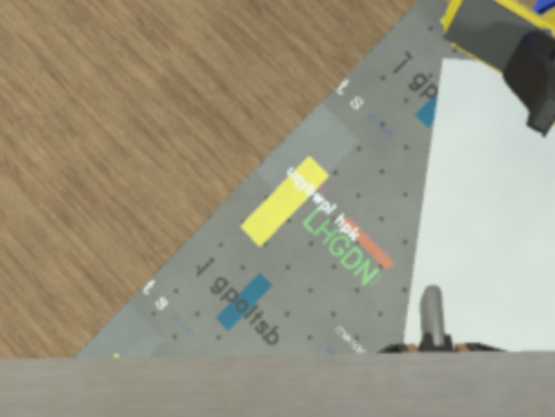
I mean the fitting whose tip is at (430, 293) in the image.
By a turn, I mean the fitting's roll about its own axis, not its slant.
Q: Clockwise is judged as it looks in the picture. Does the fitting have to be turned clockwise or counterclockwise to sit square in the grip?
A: Counterclockwise
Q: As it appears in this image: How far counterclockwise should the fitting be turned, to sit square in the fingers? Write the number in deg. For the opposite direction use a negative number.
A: 9
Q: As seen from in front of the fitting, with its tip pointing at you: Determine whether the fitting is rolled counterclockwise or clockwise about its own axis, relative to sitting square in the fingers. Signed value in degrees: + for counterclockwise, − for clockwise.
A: 9
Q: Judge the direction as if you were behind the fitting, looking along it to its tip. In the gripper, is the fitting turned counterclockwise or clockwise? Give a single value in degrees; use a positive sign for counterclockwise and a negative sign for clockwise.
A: -9
